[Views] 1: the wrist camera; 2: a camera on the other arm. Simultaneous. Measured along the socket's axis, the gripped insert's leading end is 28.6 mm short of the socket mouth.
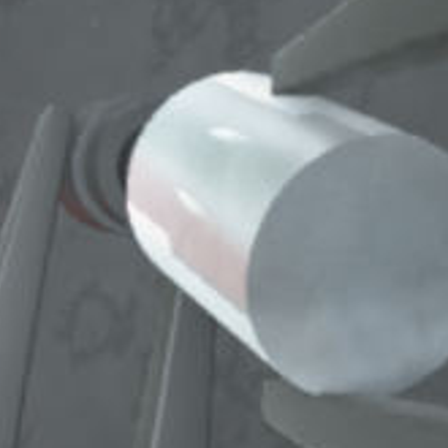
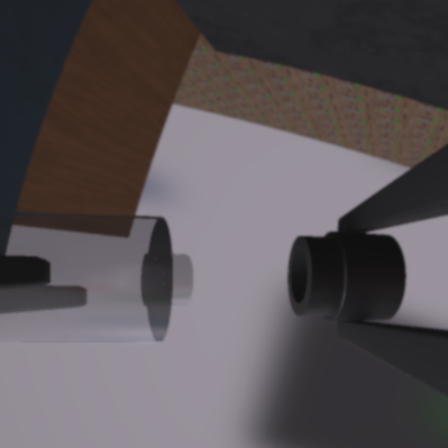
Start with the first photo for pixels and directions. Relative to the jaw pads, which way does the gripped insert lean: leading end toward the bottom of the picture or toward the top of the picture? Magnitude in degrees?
16 deg up

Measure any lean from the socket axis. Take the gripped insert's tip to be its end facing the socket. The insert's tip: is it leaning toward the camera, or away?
away

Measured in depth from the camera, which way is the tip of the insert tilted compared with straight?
Away from the camera

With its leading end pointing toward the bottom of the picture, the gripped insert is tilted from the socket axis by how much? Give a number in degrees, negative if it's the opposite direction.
-11

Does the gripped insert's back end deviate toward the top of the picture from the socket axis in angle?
No

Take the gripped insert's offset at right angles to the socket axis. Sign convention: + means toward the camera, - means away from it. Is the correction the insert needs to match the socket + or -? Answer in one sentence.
The correction is -.
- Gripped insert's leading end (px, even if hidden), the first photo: (217, 172)
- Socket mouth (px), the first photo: (159, 167)
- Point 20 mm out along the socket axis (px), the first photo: (205, 169)
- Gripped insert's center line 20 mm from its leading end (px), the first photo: (272, 207)
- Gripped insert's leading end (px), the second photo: (186, 280)
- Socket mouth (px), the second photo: (298, 275)
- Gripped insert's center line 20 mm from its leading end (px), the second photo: (104, 278)
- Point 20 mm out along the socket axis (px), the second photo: (221, 274)
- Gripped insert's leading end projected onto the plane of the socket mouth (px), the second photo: (299, 281)
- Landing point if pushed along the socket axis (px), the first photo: (149, 169)
